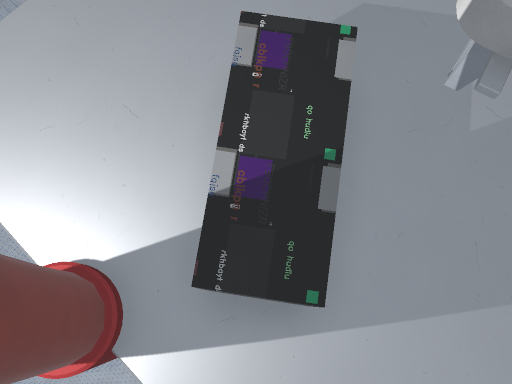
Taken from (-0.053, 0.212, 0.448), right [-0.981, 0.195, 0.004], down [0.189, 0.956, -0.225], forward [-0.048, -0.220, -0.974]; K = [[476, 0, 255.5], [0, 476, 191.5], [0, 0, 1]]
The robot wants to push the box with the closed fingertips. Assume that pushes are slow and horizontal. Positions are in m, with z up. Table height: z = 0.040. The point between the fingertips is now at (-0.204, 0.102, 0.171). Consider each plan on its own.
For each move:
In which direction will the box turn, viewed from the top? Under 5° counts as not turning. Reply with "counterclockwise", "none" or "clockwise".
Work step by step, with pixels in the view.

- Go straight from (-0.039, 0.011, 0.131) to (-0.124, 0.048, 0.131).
Center of mass: (276, 167)
Path: (182, 31) to (306, 55)
Looking along the push, its line passes 0.075 m left of the center of mass.
Pushing on the left turns it clockwise.
Answer: clockwise

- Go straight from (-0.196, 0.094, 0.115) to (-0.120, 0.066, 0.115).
Center of mass: (276, 167)
Path: (410, 105) to (303, 89)
Looking along the push, its line passes 0.056 m right of the center of mass.
Pushing on the right turns it counterclockwise.
Answer: counterclockwise

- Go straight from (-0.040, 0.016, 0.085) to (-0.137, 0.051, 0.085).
Center of mass: (276, 167)
Path: (193, 67) to (316, 85)
Looking along the push, its line passes 0.076 m left of the center of mass.
Pushing on the left turns it clockwise.
Answer: clockwise

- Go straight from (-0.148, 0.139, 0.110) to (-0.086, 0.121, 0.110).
Center of mass: (276, 167)
Path: (360, 176) to (274, 169)
Looking along the push, its line passes 0.007 m left of the center of mass.
Pushing on the left turns it clockwise.
Answer: clockwise

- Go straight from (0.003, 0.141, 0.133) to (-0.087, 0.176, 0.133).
Center of mass: (276, 167)
Path: (151, 211) to (293, 237)
Looking along the push, its line passes 0.058 m right of the center of mass.
Pushing on the right turns it counterclockwise.
Answer: counterclockwise

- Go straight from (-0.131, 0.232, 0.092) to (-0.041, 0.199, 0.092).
Center of mass: (276, 167)
Path: (364, 308) to (234, 287)
Looking along the push, its line passes 0.096 m left of the center of mass.
Pushing on the left turns it clockwise.
Answer: clockwise
